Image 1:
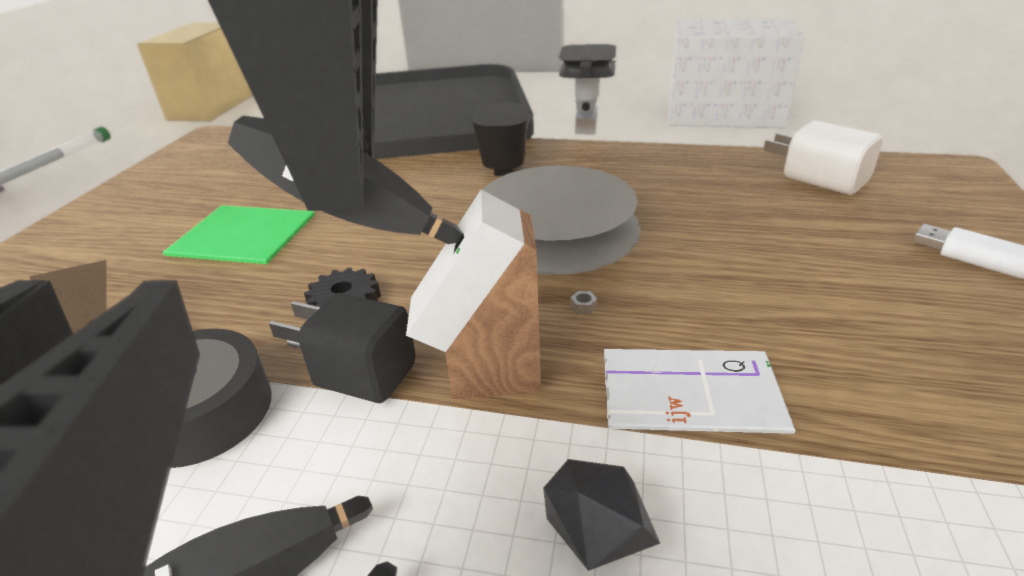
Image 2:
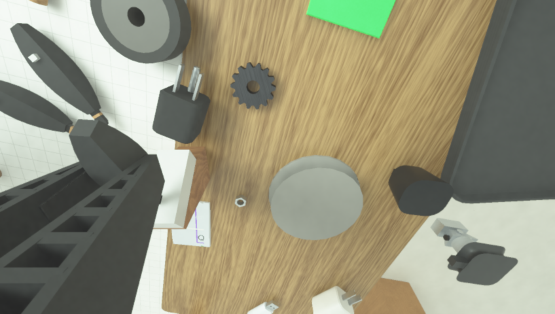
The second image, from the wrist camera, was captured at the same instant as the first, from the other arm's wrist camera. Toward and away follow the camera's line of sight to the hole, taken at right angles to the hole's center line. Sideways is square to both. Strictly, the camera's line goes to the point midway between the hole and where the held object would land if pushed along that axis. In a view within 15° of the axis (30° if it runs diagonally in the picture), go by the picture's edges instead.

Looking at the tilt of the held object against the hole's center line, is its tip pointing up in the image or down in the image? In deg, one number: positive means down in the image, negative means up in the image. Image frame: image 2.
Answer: 6
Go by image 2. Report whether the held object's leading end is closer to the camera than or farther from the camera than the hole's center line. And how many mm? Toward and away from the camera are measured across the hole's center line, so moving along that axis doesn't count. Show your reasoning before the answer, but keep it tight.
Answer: Image 2: tip at [158, 202], hole at [157, 199]
Image 1: tip at [460, 237], hole at [458, 242]
Let g be the gap along the axis, d the offset away from image 2's camera, and s the offset downward in image 2
s ≈ 1.0 mm
In image 2 it looks -1.0 mm out along the axis: 0.53 g + 0.85 d - 0.01 s = -1.0
In image 1 it looks 0.3 mm out along the axis: 0.97 g - 0.13 d - 0.2 s = 0.3
Solving: g = 0.3 mm, d = -1.4 mm
Final answer: 1.4 mm closer
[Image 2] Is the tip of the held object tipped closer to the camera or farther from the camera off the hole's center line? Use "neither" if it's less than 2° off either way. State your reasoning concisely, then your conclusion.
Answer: Tip at [158, 202]
50 mm back along its center line: [117, 160]
If it were straight, that would be at [101, 168]
The difference has a component of 5.9 px closer to the camera
At about 2.0 px/mm, that's 5.9 / 2.0 = 3.0 mm
Its tail end leans asin(3.0 / 50) = 3° that way, so its tip points farther from the camera
Final answer: Farther
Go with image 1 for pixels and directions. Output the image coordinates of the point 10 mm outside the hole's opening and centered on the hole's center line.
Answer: [430, 228]
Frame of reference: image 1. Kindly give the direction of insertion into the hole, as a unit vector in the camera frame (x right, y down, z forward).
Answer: [0.85, 0.41, 0.34]
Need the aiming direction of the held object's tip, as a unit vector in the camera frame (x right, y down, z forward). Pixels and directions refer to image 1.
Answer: [0.88, 0.41, 0.22]
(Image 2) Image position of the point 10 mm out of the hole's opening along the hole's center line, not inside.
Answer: [149, 194]
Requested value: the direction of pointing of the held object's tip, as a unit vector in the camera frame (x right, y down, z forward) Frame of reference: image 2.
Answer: [-0.11, 0.52, 0.85]
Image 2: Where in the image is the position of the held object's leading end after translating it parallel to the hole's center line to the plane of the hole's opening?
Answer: [158, 202]
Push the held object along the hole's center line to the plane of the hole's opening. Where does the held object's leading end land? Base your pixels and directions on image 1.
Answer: [461, 237]
